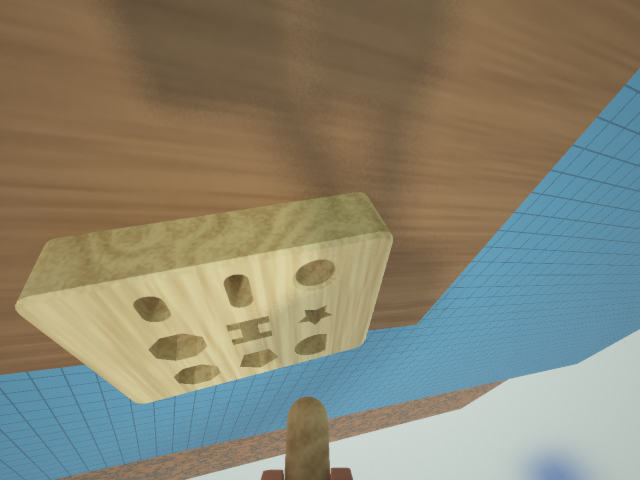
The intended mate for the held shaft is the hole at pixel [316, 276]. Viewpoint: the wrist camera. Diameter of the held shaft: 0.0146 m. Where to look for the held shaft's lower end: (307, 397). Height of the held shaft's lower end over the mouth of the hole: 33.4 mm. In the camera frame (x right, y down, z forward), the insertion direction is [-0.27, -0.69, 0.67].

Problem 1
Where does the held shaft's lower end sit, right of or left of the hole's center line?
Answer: Left

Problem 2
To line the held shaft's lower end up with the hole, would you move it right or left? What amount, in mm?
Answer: 15 mm right

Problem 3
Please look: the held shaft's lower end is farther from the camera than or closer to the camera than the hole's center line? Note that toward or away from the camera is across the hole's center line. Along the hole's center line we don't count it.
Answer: Farther

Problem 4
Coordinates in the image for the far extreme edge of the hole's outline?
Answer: (318, 287)

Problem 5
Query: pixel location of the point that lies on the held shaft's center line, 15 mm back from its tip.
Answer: (307, 446)

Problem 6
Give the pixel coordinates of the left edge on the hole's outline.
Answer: (296, 281)

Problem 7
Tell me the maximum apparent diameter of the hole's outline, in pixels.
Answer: 41

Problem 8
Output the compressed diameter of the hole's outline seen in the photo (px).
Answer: 24

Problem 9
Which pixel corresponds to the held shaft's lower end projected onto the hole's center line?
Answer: (344, 358)

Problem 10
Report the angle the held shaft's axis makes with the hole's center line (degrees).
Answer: 14
